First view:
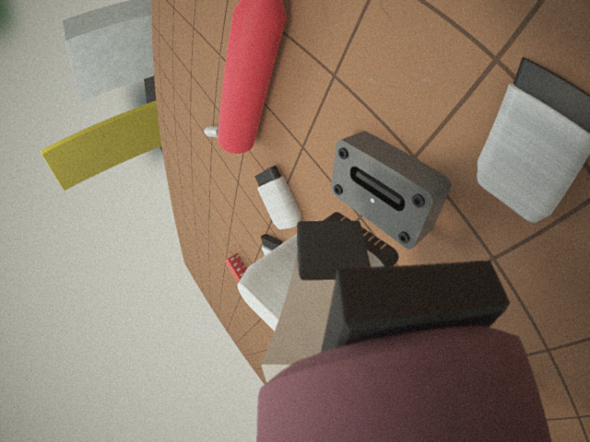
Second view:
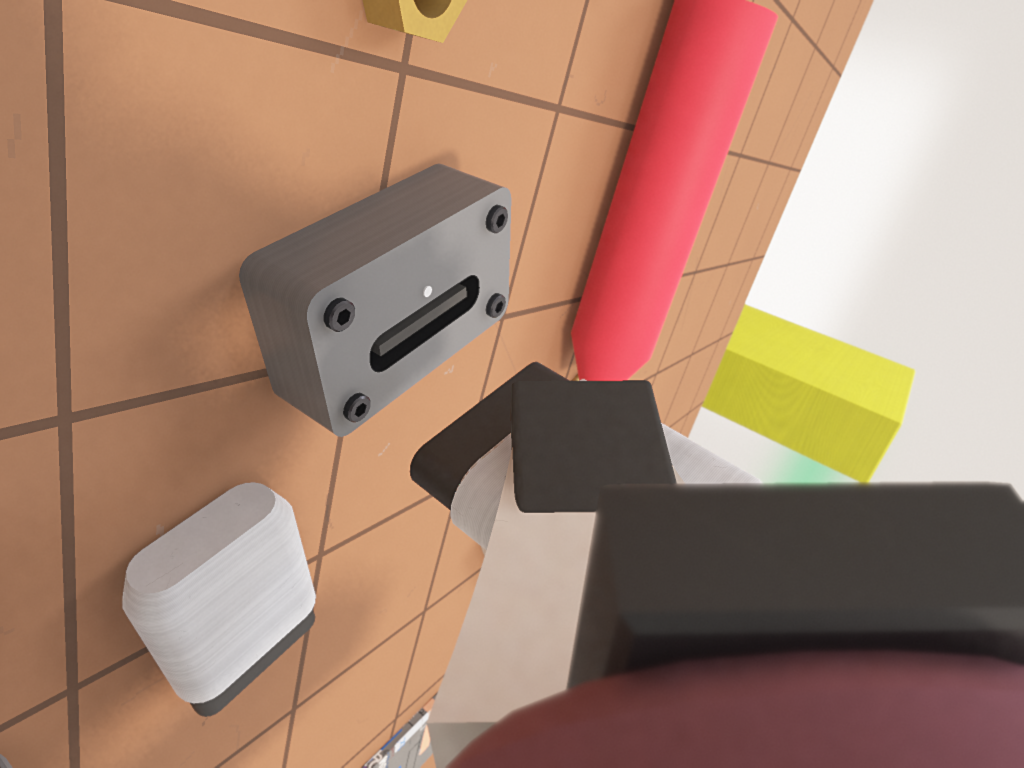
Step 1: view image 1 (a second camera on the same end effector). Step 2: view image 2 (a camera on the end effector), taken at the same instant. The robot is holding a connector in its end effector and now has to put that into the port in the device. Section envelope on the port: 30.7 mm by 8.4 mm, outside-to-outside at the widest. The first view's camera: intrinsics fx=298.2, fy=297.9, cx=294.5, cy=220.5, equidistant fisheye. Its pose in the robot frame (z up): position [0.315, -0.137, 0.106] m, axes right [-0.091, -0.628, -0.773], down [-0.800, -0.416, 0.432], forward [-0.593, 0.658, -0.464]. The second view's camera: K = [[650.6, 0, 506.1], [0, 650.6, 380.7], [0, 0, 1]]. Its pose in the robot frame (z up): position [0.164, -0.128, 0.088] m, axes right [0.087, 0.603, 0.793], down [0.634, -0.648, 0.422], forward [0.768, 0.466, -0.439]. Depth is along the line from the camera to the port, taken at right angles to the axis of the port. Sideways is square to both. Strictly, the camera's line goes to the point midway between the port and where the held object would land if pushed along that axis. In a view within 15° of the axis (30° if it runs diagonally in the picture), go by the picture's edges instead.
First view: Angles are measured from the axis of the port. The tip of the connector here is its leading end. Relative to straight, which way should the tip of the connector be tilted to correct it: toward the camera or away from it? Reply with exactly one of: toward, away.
toward
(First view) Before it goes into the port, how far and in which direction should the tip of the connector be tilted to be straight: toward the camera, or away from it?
2° toward the camera
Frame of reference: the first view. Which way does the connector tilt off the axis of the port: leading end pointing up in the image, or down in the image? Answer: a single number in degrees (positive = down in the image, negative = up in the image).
-4
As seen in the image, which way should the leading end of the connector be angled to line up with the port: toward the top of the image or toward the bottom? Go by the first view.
bottom
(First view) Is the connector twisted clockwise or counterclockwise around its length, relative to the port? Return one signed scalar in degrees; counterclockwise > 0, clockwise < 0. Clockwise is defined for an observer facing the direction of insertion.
1
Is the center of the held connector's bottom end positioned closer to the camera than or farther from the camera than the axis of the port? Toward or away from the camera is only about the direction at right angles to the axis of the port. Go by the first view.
closer
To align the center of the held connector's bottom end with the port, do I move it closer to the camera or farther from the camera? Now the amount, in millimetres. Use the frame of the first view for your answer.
6.5 mm farther
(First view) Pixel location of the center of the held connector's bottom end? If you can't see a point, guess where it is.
(364, 236)
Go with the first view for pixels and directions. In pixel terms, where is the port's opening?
(376, 187)
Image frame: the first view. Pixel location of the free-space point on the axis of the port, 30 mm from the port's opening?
(325, 218)
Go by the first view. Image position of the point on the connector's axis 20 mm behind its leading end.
(327, 268)
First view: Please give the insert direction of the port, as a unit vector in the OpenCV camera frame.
[0.77, -0.43, 0.46]
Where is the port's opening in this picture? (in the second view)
(428, 321)
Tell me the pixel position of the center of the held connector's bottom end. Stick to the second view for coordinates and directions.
(479, 418)
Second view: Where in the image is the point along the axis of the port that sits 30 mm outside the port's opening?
(559, 388)
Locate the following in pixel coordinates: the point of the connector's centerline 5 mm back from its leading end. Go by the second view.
(502, 433)
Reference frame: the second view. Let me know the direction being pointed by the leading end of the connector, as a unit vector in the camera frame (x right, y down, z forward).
[-0.74, -0.46, 0.48]
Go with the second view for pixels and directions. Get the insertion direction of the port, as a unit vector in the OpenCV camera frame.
[-0.79, -0.42, 0.44]
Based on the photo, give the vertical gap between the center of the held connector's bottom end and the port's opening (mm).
24.6
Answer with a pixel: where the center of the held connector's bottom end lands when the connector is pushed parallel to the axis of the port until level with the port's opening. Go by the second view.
(371, 355)
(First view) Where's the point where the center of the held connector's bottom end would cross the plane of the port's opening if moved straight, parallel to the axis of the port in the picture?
(402, 208)
